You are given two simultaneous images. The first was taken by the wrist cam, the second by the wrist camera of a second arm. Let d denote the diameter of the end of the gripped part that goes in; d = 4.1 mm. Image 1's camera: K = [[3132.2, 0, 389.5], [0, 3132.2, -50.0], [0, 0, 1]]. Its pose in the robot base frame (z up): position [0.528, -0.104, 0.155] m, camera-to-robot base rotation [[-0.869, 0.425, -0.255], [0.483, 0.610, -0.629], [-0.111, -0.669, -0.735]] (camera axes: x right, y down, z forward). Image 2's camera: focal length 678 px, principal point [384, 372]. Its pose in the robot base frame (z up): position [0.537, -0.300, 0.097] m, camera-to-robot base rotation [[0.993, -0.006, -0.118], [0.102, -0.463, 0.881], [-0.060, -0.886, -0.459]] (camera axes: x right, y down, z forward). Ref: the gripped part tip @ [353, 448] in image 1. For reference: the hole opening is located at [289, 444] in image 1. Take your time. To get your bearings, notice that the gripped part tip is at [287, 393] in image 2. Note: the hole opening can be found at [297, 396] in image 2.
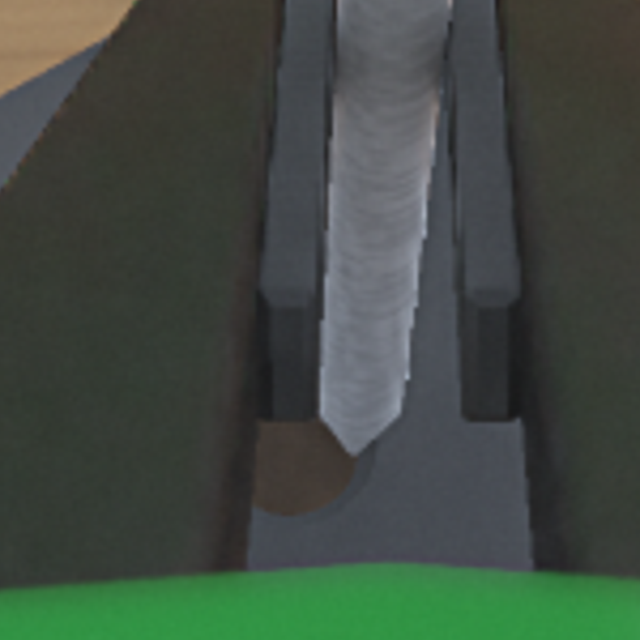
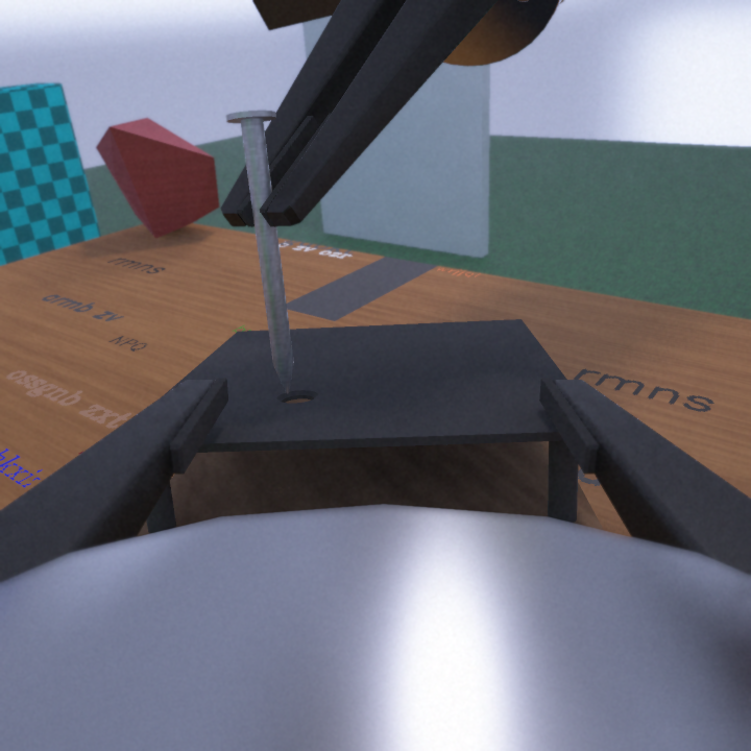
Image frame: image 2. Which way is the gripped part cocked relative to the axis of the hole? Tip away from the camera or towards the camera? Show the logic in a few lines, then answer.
If it were straight, the gripped part would be seen about 73° from end-on
It's seen about 75° from end-on
Its back end leans 75 - 73 = 2° away from the camera, so its tip points towards the camera
Answer: towards
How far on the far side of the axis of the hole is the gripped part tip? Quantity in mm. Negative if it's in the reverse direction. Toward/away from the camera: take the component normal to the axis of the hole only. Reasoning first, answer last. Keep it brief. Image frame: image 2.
Image 2: tip at [287, 393], hole at [297, 396]
Image 1: tip at [353, 448], hole at [289, 444]
Let g be the gap along the axis, d the offset away from image 2's camera, and s the offset to the right in image 2
s ≈ -1.9 mm
In image 2 it looks 0.8 mm out along the axis: 0.95 g + 0.3 d = 0.8
In image 1 it looks -0.4 mm out along the axis: 0.4 g - 0.69 d - 0.6 s = -0.4
Solving: g = 0.1 mm, d = 2.3 mm
Answer: 2.3
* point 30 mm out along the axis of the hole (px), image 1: [269, 132]
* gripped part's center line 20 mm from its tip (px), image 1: [371, 253]
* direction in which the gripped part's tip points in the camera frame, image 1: [-0.05, 0.54, 0.84]
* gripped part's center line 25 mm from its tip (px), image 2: [271, 269]
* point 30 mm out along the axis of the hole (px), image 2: [283, 244]
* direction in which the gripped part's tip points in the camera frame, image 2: [0.09, 0.97, 0.25]
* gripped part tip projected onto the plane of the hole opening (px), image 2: [287, 394]
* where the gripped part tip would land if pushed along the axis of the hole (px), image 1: [353, 450]
